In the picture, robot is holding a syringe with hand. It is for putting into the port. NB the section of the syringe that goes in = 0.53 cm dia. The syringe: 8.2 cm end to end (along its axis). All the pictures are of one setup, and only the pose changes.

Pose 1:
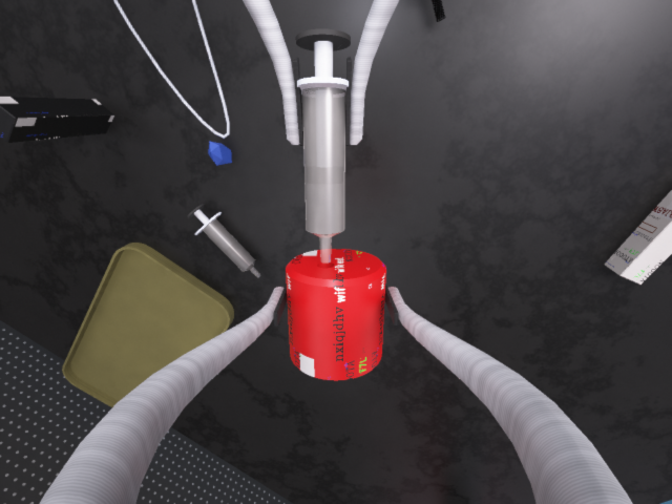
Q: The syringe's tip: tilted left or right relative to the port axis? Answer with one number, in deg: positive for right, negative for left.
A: 0
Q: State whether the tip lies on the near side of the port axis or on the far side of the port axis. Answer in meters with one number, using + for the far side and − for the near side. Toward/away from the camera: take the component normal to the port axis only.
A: 0.0000
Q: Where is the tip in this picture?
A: (325, 261)

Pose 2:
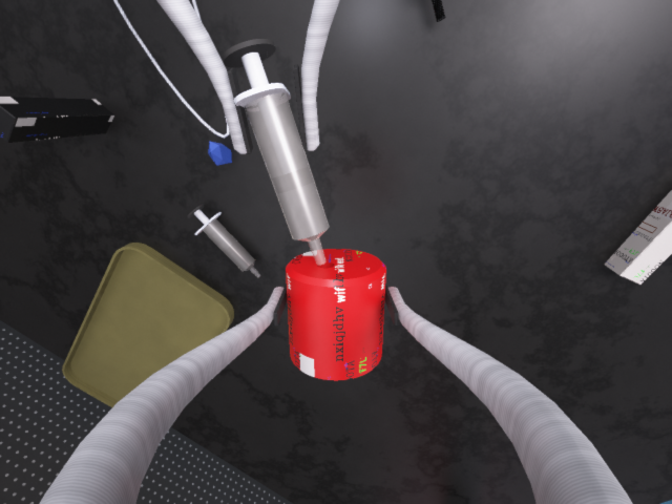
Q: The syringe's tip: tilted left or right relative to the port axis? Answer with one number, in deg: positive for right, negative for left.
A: 17
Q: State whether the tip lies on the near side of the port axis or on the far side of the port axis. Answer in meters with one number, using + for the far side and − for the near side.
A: -0.0009
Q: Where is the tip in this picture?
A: (321, 263)

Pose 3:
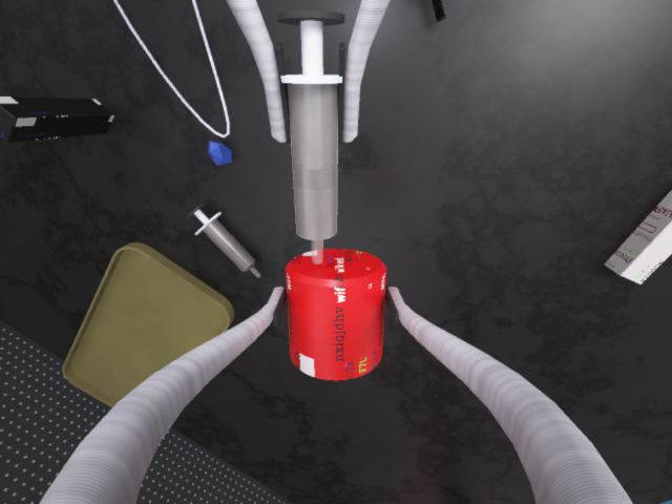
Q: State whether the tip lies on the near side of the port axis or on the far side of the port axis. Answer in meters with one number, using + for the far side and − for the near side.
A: -0.0039
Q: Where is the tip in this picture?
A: (317, 261)

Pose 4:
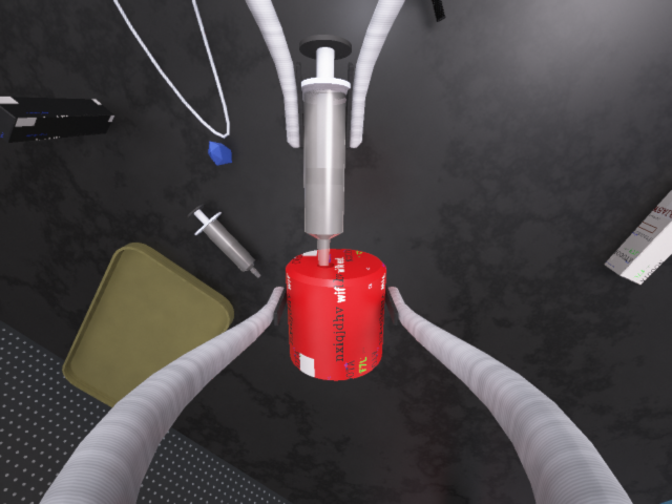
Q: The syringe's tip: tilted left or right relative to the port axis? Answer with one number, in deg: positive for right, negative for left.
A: -1
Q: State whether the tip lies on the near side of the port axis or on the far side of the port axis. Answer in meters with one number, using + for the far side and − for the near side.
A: -0.0022
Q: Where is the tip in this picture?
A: (323, 264)

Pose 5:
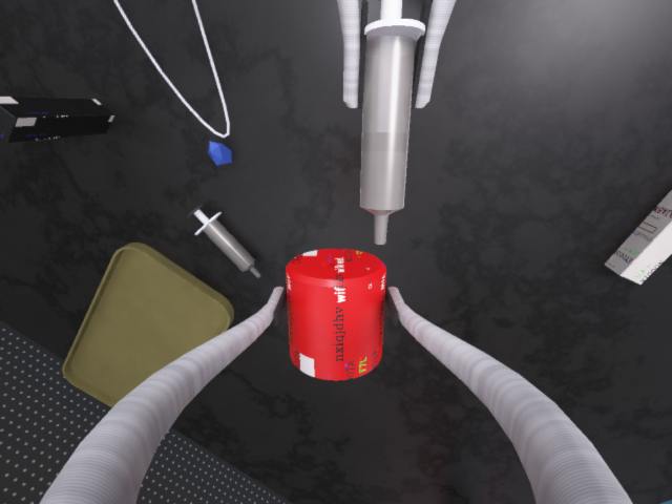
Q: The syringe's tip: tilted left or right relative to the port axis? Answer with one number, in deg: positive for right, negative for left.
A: 0
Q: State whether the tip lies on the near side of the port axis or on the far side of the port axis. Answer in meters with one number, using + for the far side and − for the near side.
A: -0.0110
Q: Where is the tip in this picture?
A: (379, 243)
